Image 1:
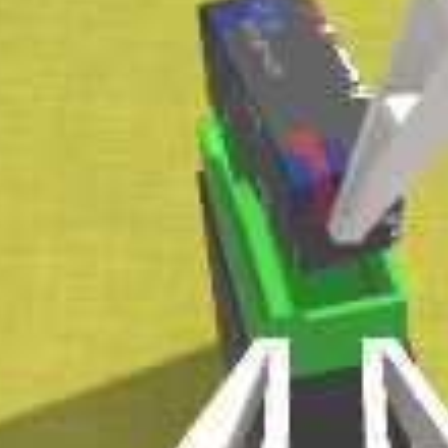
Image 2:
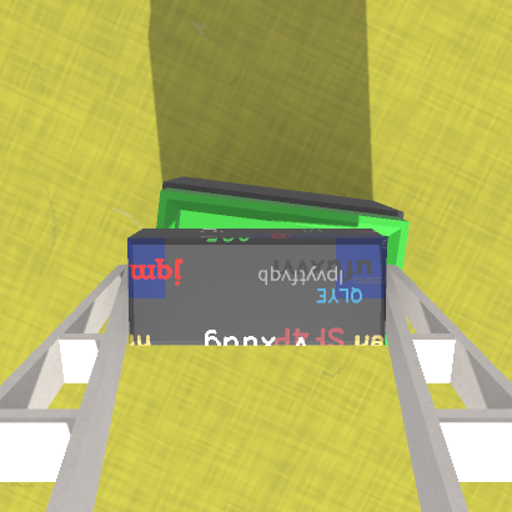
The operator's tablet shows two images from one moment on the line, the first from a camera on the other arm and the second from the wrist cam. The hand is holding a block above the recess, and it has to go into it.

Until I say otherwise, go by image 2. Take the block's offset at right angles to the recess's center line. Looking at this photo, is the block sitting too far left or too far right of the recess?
It's sitting too far left.
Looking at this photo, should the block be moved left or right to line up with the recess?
It should be moved right.
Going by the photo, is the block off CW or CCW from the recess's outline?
It's off 7.2° CCW.
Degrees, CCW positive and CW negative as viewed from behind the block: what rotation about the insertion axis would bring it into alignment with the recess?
-7.2°
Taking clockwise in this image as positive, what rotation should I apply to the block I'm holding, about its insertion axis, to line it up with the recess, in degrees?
+7.2°
